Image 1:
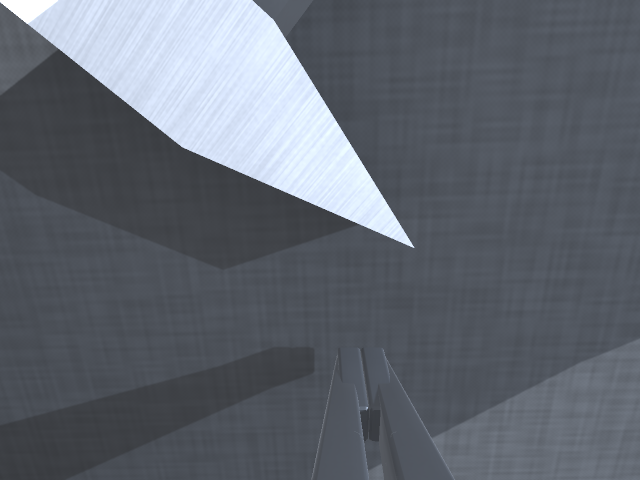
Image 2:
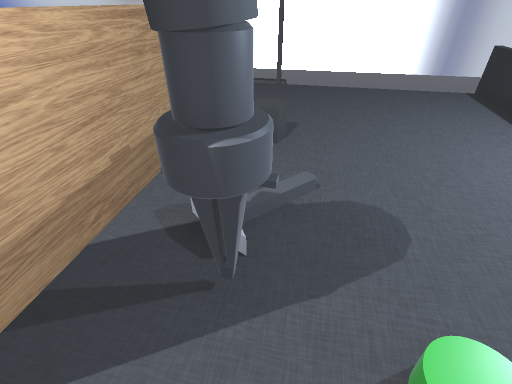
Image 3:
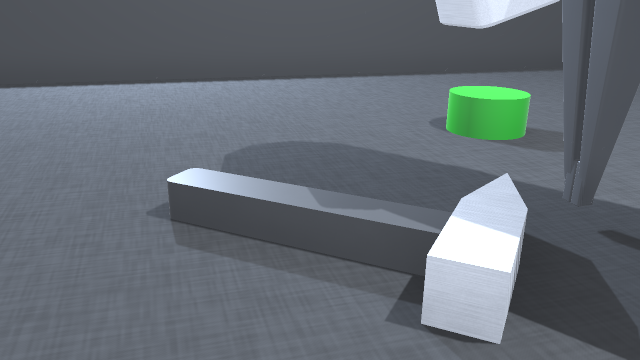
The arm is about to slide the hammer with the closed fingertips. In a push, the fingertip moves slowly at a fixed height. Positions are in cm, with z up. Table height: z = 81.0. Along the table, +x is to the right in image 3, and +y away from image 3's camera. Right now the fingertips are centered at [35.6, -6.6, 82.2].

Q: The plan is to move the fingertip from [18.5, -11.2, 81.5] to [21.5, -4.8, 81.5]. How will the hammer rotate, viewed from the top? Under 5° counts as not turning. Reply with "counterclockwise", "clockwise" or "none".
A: clockwise
